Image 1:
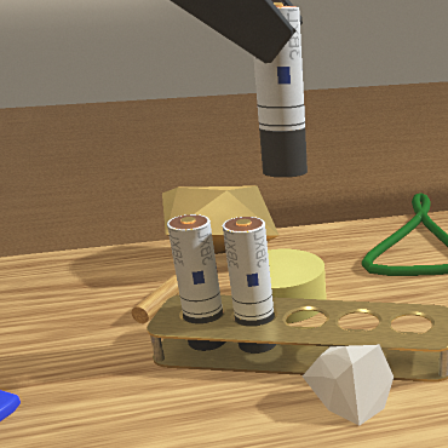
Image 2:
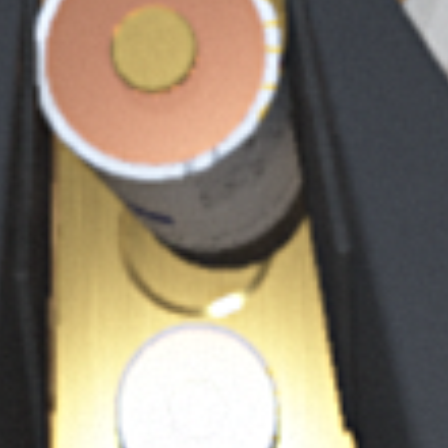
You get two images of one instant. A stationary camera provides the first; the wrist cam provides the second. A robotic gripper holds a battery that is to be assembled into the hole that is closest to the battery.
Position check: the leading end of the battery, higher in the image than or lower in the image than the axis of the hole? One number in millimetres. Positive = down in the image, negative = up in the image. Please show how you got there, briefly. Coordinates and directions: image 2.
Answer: Tip at (224, 179), hole at (197, 233)
Gap along the axis ≈ 79.4 mm
Pushed straight in, it lands at (218, 261)
Its miss has a component of 28.1 px down in the image
Scale that way ≈ 6.64 px/mm
Offset = 28.1 / 6.64 = 4.2 mm
=> 4.2

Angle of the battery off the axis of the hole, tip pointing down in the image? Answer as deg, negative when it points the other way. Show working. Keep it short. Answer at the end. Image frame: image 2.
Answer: Tip at (224, 179)
50 mm back along its center line: (180, 97)
If it were straight, that would be at (230, 92)
The difference has a component of 4.0 px down in the image
At about 10.72 px/mm, that's 4.0 / 10.72 = 0.4 mm
Its rear end leans asin(0.4 / 50) = 0° that way
=> 0
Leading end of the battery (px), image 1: (285, 172)
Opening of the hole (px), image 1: (306, 317)
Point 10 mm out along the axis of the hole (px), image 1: (304, 300)
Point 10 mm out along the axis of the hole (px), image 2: (197, 224)
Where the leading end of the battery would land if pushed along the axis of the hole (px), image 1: (297, 320)
